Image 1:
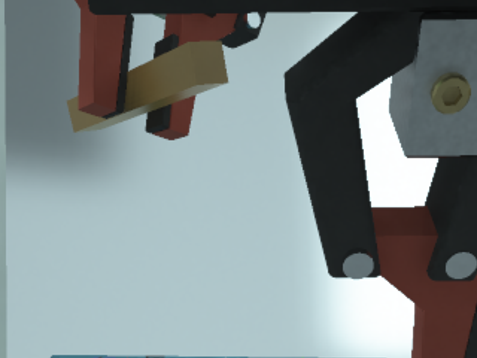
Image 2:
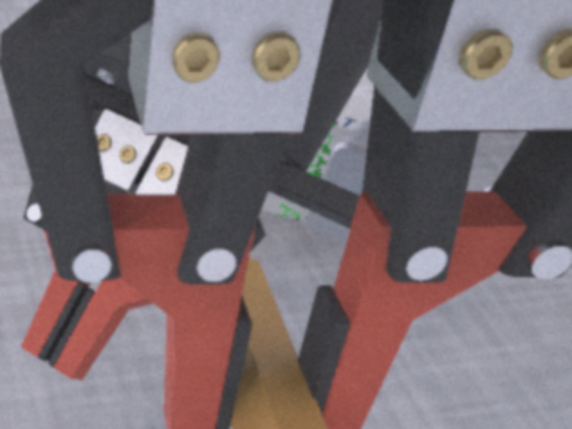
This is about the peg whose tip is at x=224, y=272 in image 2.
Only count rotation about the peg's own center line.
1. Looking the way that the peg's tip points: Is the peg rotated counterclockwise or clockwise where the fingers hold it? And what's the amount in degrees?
22 degrees clockwise
